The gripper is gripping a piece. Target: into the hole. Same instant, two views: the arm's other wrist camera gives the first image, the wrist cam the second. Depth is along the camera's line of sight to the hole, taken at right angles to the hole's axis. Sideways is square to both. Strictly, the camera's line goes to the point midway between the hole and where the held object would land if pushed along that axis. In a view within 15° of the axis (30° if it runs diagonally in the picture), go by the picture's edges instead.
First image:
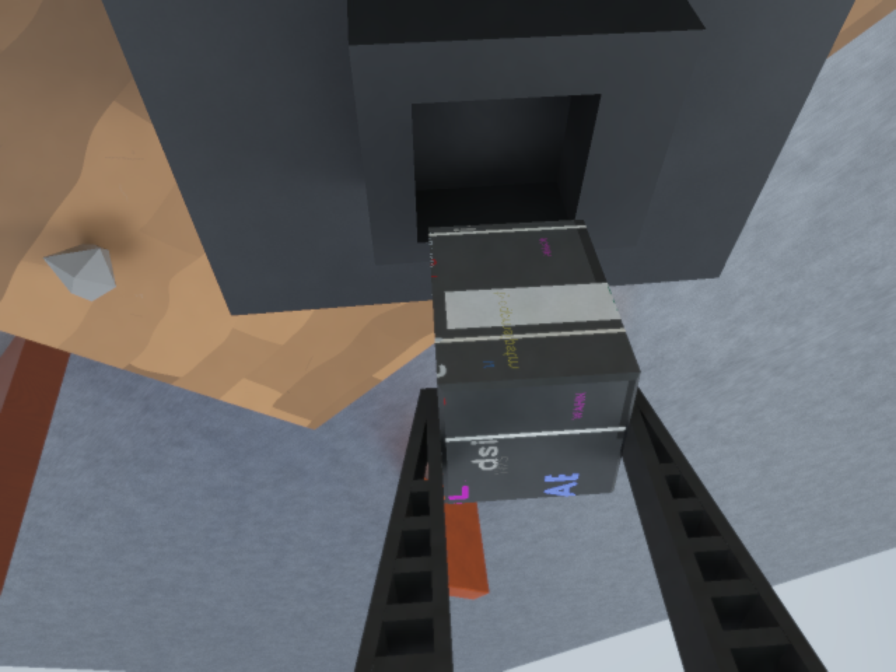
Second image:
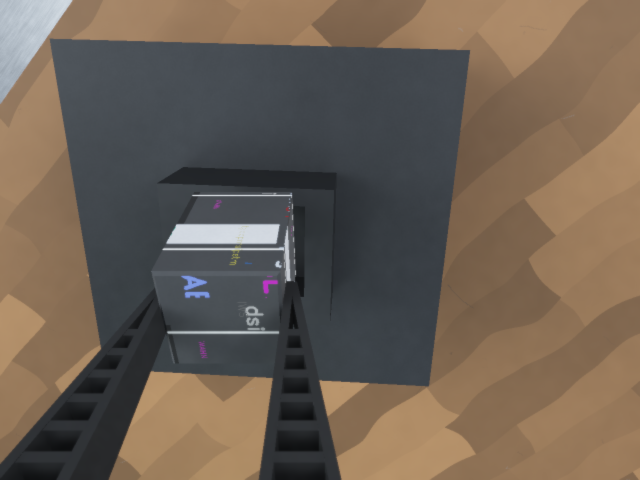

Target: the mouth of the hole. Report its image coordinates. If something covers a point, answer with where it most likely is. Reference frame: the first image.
(501, 175)
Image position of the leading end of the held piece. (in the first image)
(503, 282)
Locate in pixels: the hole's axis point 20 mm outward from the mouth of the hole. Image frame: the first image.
(514, 234)
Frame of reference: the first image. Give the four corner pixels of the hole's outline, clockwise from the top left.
(411, 103), (601, 93), (572, 232), (417, 243)
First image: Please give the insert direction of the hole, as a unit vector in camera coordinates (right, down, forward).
[-0.12, -0.79, 0.60]
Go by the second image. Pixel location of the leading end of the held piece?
(248, 232)
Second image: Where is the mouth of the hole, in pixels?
(256, 251)
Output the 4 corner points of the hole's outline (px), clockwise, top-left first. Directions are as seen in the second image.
(204, 202), (305, 206), (304, 297), (210, 292)
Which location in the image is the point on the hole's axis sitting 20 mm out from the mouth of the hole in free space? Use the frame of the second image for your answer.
(246, 270)
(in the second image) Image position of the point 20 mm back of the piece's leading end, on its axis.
(239, 262)
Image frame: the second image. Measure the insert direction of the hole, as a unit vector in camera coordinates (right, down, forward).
[0.05, -0.35, 0.94]
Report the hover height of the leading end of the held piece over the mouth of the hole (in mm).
20 mm
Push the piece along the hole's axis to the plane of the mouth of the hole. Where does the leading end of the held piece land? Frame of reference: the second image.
(258, 215)
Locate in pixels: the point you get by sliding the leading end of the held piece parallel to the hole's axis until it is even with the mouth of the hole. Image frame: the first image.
(491, 224)
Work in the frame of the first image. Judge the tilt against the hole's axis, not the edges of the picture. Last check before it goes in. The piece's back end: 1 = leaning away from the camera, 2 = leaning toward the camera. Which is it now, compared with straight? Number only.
2
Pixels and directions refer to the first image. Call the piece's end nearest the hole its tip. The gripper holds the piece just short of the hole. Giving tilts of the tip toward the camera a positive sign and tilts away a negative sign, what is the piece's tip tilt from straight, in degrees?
-11.5°
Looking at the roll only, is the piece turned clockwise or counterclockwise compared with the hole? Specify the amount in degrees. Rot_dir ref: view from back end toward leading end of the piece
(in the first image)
Counterclockwise, 1.3°
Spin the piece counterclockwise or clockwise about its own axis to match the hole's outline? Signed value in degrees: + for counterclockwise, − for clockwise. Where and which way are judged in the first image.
-1.3
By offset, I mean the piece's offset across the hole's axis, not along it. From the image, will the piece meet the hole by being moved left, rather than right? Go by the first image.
No
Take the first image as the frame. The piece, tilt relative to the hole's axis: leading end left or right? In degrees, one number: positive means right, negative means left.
0.5
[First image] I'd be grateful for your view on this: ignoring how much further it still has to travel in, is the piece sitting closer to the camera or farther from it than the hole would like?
farther
